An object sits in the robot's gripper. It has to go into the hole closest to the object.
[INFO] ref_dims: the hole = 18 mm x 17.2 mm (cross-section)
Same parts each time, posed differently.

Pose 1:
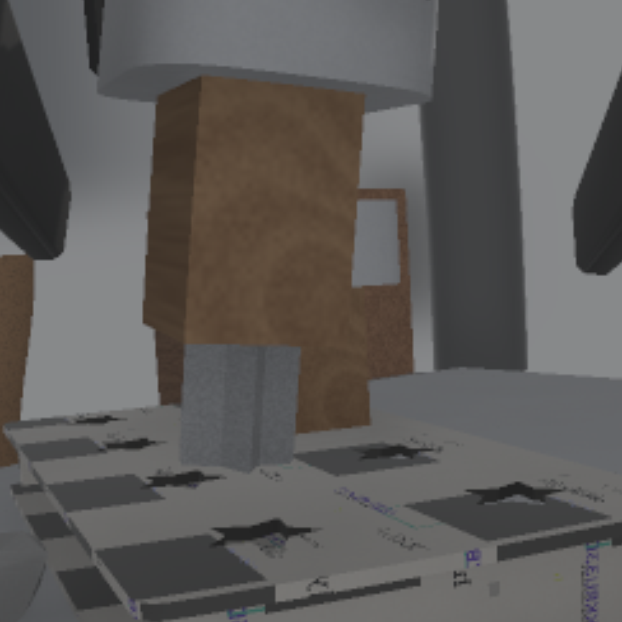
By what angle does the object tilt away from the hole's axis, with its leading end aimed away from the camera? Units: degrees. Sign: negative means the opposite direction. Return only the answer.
2
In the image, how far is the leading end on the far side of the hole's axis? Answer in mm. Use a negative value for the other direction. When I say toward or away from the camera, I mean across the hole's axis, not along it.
-6.7
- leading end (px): [231, 460]
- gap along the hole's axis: 12.5 mm

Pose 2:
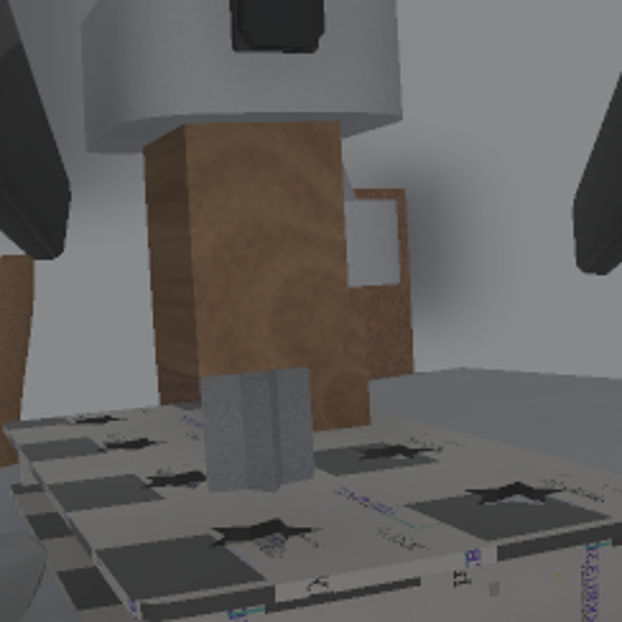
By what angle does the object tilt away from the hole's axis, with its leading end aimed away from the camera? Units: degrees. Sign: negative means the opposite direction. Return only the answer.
0
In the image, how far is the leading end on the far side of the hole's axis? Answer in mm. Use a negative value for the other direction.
0.0
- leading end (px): [256, 482]
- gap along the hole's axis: 7.7 mm

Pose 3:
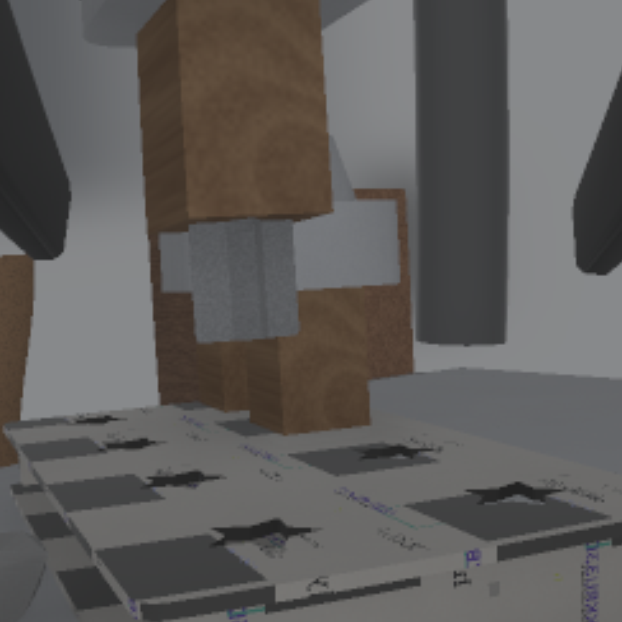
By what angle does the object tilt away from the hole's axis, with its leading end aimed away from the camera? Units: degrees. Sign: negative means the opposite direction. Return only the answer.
-2
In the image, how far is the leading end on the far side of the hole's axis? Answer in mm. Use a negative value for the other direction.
8.6
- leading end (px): [243, 339]
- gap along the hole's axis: 28.2 mm
